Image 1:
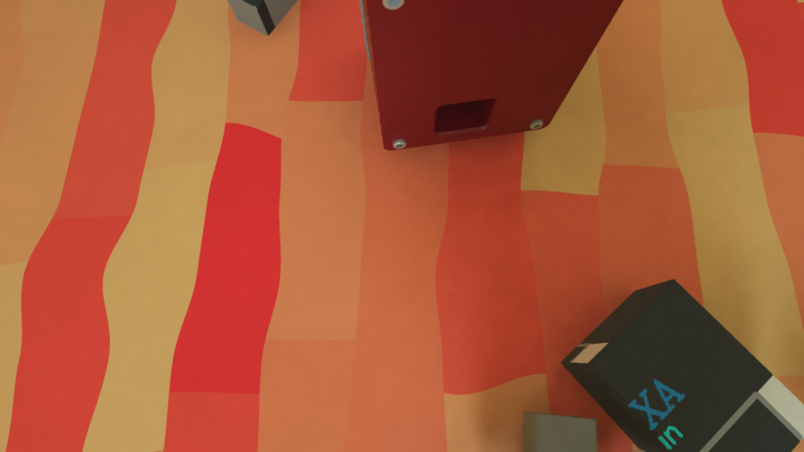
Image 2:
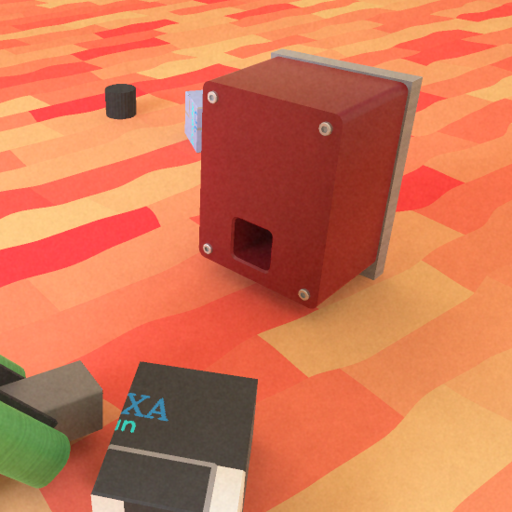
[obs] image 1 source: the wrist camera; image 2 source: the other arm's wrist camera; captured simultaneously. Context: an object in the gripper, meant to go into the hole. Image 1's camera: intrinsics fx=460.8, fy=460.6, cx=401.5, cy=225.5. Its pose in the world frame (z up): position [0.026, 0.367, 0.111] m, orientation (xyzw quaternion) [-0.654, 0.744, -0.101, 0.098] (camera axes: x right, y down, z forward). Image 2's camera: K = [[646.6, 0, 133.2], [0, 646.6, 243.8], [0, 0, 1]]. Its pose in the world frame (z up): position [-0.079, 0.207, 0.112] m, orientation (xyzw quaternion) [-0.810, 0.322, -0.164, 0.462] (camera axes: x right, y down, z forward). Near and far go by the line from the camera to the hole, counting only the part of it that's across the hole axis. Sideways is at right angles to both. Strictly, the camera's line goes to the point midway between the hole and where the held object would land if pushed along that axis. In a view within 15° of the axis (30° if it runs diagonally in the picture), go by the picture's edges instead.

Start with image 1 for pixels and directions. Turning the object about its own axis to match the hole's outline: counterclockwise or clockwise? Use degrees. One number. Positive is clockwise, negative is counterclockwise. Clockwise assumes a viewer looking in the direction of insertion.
0
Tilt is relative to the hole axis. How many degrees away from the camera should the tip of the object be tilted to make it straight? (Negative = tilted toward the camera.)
-7°
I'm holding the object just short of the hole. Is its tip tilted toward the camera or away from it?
Away from the camera.
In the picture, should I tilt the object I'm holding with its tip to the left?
Yes
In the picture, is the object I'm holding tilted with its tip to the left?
No
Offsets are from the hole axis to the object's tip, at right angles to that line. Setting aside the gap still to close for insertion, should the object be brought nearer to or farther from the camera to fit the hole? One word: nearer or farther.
nearer
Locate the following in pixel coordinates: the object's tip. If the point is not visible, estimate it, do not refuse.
(557, 414)
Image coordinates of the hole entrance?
(464, 118)
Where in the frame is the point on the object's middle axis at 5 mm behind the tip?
(558, 434)
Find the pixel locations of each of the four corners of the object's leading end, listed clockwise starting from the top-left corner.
(522, 411), (576, 416), (597, 419), (536, 413)
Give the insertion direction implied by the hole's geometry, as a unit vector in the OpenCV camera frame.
[-0.15, -0.95, 0.28]
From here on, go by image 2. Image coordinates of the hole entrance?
(250, 245)
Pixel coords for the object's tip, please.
(91, 394)
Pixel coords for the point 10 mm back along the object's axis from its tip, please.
(61, 404)
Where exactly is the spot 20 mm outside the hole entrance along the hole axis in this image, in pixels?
(217, 265)
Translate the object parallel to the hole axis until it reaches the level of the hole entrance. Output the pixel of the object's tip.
(271, 273)
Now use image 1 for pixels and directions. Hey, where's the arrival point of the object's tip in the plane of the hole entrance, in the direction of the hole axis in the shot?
(492, 126)
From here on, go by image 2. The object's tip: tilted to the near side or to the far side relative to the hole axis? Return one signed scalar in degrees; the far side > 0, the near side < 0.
-6
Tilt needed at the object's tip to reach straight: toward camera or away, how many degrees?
Away, 6°
